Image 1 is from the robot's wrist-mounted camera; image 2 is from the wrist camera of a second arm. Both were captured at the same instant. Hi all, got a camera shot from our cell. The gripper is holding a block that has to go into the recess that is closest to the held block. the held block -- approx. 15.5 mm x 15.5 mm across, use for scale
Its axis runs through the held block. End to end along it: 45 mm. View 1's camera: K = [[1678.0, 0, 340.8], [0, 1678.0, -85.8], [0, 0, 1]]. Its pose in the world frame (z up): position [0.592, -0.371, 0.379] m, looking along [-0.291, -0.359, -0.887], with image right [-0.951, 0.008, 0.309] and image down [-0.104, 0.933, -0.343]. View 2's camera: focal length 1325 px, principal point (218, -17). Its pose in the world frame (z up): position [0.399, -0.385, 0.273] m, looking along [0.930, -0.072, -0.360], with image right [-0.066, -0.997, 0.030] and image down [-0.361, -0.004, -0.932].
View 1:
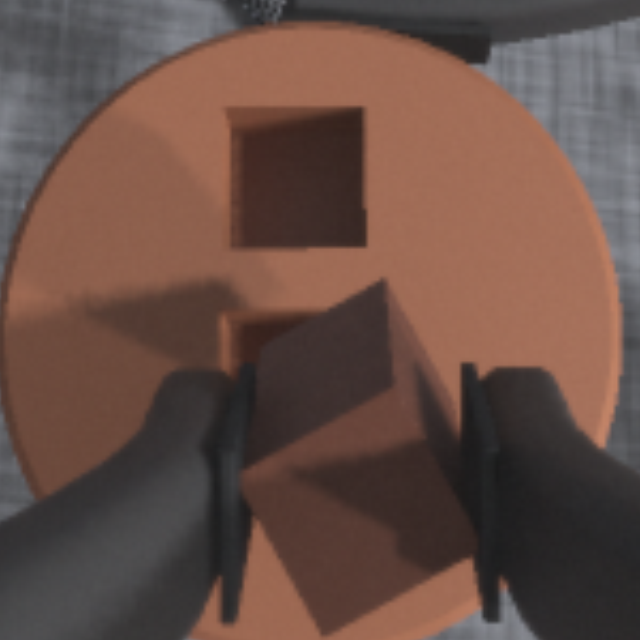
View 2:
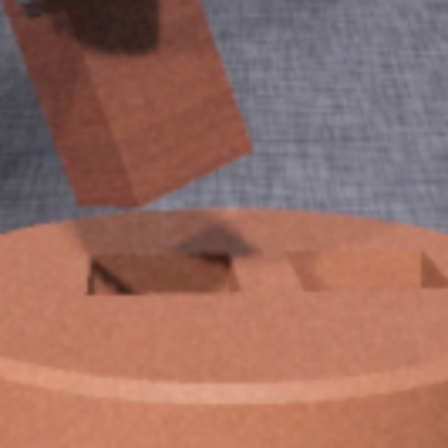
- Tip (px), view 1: (357, 373)
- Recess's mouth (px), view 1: (293, 384)
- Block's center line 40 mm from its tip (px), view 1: (358, 494)
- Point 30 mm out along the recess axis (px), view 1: (284, 357)
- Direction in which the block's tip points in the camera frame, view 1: [0.01, 0.01, 1.00]
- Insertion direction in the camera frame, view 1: [0.00, 0.35, 0.94]
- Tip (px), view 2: (164, 179)
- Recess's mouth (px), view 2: (162, 273)
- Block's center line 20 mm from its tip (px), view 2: (103, 12)
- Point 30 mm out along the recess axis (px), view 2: (161, 20)
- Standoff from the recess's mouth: 13 mm
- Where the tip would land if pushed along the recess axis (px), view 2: (164, 290)
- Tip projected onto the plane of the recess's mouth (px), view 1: (357, 383)
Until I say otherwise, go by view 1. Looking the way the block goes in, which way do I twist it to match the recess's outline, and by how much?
Clockwise, 29°
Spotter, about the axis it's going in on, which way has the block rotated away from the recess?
Counterclockwise
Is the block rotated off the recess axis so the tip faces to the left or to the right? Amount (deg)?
0°
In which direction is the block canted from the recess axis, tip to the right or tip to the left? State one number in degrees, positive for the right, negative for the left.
0
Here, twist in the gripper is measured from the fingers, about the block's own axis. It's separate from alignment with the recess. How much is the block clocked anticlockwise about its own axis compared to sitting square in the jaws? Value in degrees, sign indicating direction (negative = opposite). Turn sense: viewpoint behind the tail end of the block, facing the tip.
+29
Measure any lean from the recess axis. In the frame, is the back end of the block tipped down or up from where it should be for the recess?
down
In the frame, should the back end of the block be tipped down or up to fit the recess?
up
